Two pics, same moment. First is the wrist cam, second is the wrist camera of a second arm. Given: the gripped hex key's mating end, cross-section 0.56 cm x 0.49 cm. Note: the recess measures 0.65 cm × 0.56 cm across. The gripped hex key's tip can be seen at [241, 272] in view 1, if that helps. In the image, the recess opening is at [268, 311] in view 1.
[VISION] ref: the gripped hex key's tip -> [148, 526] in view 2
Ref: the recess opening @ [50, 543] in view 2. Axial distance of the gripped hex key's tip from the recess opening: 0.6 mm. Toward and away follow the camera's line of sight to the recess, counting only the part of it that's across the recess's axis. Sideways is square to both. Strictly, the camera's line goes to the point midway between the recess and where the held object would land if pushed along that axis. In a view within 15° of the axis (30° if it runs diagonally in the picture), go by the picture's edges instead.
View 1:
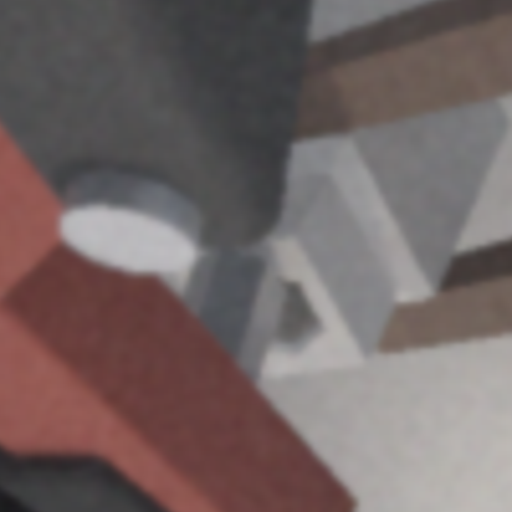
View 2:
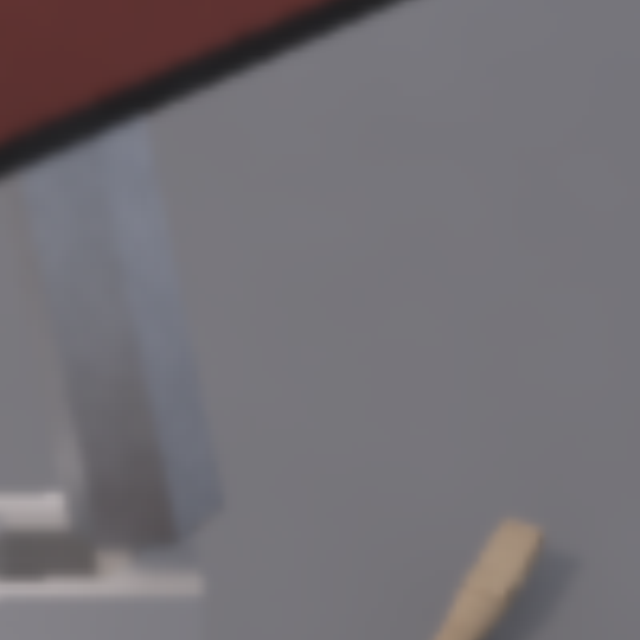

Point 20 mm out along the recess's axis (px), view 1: [163, 507]
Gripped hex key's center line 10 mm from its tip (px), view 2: [91, 249]
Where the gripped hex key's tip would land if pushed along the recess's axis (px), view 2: [149, 543]
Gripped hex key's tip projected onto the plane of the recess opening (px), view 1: [244, 267]

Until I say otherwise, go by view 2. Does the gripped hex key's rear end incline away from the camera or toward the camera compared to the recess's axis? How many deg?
Away, 1°

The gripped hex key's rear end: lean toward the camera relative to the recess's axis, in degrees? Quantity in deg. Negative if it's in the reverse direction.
-1

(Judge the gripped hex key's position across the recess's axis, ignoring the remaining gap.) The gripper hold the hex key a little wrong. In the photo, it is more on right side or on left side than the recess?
Right side

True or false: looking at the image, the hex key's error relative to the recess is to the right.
True

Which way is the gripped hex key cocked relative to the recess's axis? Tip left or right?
Right

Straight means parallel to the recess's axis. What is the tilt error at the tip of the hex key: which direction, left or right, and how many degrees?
Right, 11°

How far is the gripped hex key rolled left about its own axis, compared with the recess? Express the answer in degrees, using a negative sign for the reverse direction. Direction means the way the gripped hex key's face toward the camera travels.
8

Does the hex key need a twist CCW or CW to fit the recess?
It needs an 8° twist CCW.

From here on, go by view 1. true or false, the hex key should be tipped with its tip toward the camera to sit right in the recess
false

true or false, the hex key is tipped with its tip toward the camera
true
